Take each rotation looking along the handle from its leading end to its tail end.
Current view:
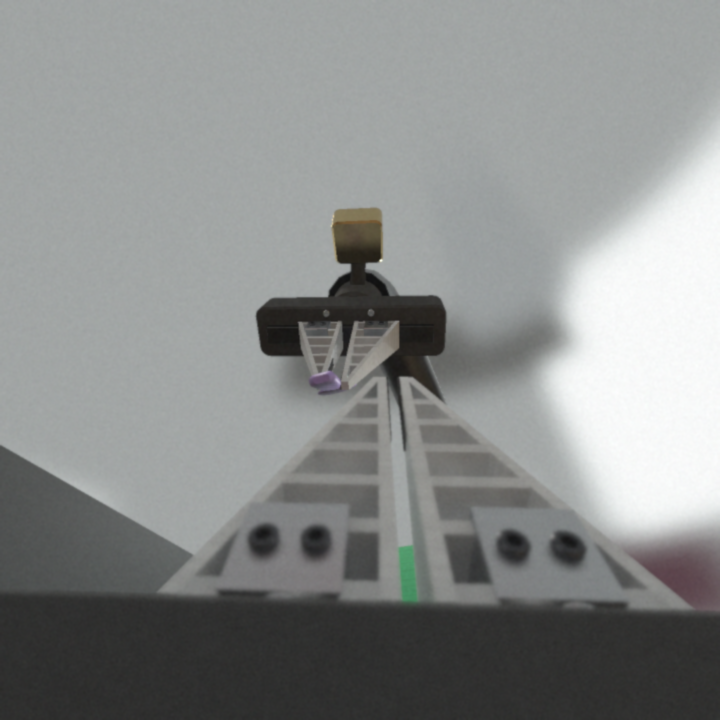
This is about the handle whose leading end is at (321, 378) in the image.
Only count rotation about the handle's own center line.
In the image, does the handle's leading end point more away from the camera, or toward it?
toward
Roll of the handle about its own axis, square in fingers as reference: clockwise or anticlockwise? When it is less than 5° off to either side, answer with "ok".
anticlockwise
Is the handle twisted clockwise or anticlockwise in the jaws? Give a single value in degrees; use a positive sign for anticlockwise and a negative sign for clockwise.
+16
